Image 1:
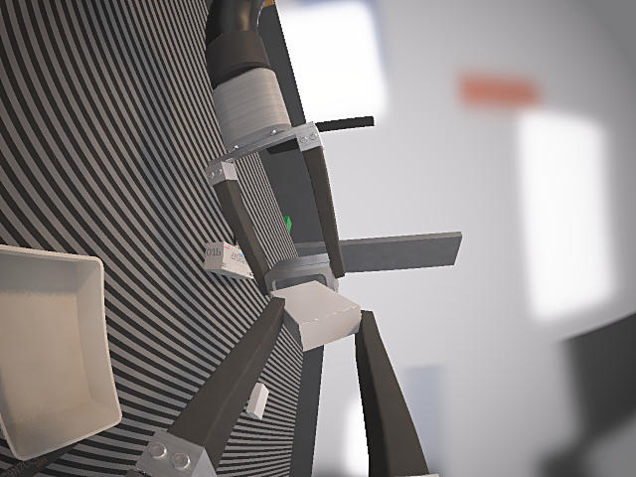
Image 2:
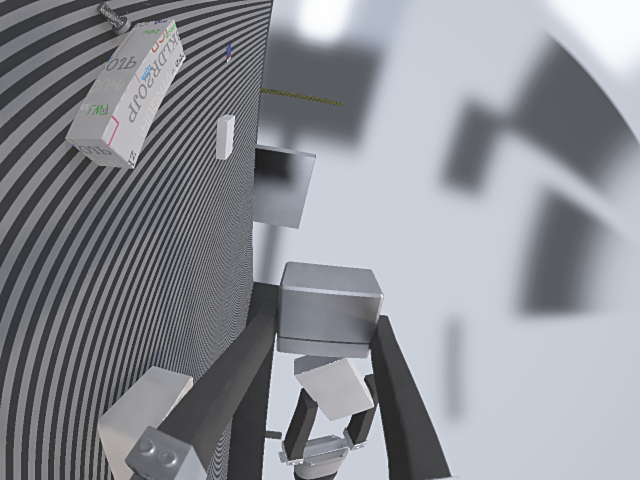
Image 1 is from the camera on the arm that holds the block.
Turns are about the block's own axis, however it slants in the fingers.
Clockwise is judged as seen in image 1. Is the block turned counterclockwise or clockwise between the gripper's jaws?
counterclockwise
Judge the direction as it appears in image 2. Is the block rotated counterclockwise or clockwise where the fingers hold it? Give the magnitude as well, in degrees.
17 degrees clockwise
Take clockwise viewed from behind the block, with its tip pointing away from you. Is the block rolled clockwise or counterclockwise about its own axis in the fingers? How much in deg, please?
17 degrees counterclockwise
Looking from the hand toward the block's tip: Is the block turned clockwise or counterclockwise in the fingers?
counterclockwise
